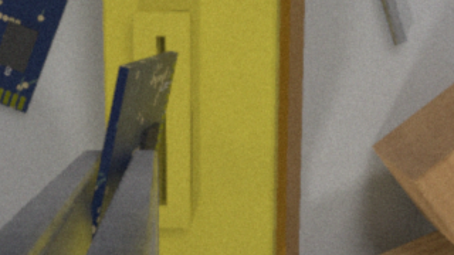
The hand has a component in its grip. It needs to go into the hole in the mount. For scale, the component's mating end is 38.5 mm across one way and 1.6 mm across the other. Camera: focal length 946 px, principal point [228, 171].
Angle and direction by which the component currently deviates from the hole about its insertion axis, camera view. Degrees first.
12° clockwise
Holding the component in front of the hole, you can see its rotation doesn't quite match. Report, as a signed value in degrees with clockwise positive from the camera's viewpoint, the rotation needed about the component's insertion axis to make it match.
-12 degrees
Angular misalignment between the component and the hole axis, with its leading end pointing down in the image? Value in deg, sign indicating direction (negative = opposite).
2
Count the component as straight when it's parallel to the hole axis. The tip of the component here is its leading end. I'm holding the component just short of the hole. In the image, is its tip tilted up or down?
Down
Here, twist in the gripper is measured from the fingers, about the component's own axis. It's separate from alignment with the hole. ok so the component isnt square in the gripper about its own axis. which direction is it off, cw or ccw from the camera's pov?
cw
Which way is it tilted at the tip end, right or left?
right
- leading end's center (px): [154, 147]
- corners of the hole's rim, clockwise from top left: [156, 36], [165, 36], [166, 206], [158, 205]
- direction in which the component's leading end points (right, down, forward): [0.12, -0.18, 0.98]
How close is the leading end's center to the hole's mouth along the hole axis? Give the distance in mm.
Unclear when looking along the axis: about 9 to 32 mm. A look from the side would help.
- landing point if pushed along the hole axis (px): [175, 122]
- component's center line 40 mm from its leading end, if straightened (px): [113, 198]
